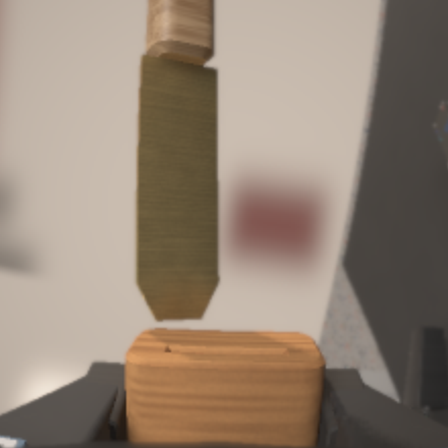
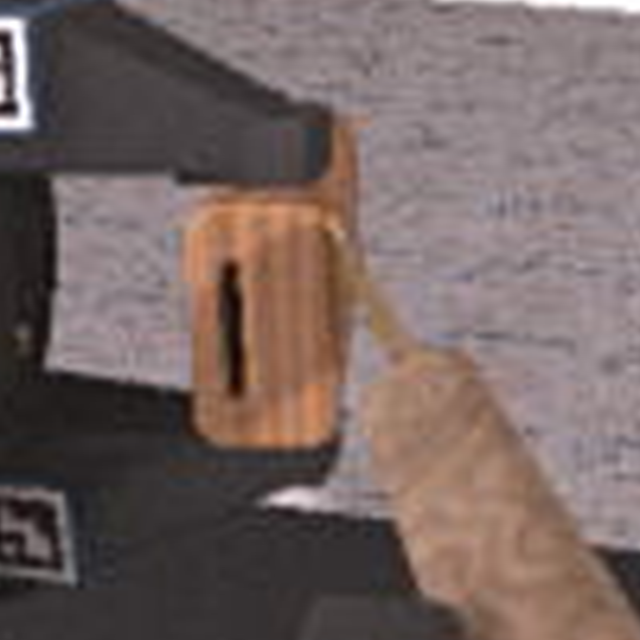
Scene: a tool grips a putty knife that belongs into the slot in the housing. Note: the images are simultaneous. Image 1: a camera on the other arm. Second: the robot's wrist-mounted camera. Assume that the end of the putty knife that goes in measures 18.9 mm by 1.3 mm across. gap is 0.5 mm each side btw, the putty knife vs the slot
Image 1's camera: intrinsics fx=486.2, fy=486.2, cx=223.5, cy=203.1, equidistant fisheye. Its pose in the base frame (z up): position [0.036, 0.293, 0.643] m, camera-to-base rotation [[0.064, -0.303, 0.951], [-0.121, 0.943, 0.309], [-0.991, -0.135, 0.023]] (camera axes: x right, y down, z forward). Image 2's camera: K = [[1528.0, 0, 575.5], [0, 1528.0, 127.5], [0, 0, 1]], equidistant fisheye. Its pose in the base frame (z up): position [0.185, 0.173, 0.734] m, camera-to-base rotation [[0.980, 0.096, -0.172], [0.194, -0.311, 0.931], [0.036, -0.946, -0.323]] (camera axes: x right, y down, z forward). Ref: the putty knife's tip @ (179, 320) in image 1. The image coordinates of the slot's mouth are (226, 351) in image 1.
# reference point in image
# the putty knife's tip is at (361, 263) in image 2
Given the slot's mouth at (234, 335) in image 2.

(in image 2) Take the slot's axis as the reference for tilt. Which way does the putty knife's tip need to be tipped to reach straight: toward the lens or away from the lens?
Toward the lens, by 5°.
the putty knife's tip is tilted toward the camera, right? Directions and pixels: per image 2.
no
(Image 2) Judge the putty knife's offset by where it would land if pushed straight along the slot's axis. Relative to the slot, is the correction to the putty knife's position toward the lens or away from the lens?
Away from the lens
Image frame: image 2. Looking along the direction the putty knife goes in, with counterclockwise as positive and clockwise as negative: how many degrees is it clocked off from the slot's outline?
29°
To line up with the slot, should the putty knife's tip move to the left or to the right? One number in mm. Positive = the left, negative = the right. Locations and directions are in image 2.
+14.1
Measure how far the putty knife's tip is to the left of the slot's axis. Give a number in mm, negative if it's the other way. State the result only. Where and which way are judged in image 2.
-14.1
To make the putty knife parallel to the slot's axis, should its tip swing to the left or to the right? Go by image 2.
Right
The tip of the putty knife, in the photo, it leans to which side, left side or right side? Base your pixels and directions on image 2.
left
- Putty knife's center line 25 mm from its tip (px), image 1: (178, 203)
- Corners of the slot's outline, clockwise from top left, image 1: (171, 346), (282, 349), (283, 353), (169, 351)
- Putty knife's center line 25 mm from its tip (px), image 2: (388, 319)
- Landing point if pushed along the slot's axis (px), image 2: (361, 262)
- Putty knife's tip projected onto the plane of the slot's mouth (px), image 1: (179, 322)
